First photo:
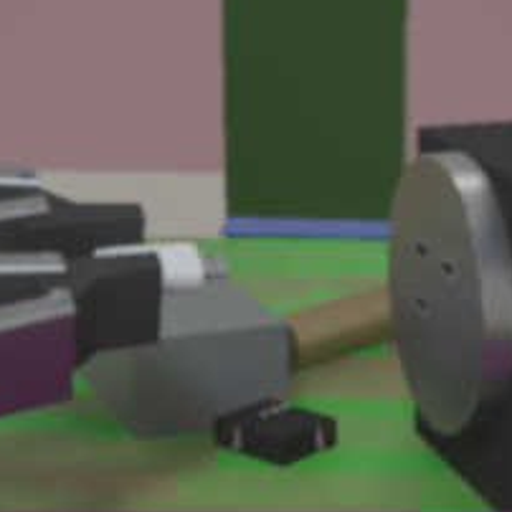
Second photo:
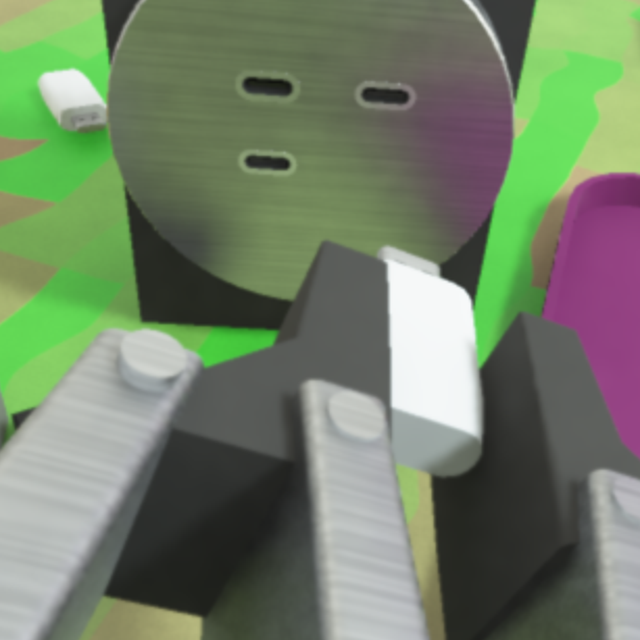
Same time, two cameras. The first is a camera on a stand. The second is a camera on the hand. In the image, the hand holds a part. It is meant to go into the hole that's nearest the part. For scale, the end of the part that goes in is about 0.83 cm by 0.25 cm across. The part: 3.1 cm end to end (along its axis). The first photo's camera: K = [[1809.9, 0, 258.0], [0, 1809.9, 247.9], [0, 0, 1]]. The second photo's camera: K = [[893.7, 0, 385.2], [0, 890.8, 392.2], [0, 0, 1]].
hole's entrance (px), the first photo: [448, 268]
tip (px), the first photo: [225, 265]
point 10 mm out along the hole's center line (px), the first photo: [411, 271]
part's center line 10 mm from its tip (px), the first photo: [185, 267]
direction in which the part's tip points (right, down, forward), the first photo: [0.97, -0.06, 0.23]
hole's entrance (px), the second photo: [385, 95]
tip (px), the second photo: [408, 261]
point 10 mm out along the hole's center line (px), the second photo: [386, 122]
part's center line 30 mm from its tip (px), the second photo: [415, 432]
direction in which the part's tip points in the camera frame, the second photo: [0.00, -0.68, 0.74]
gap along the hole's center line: 5.87 cm
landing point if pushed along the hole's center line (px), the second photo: [395, 64]
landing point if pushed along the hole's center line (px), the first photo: [450, 247]

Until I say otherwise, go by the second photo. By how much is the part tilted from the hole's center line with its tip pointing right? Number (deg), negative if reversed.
+1

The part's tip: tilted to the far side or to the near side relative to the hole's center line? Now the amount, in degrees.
far side, 1°

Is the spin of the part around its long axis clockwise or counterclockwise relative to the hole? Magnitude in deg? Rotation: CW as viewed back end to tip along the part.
clockwise, 19°

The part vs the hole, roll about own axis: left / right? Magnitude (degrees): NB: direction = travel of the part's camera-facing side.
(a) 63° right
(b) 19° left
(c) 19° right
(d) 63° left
c

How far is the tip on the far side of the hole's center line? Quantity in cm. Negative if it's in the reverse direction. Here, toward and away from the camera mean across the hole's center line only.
-0.56

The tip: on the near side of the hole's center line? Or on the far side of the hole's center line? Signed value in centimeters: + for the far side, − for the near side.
-0.56

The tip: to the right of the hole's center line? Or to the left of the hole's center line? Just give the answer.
right

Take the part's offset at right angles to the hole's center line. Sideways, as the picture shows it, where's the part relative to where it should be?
Too far right

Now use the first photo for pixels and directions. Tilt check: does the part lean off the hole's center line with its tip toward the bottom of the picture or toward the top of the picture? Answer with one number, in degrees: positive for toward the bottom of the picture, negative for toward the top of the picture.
+1
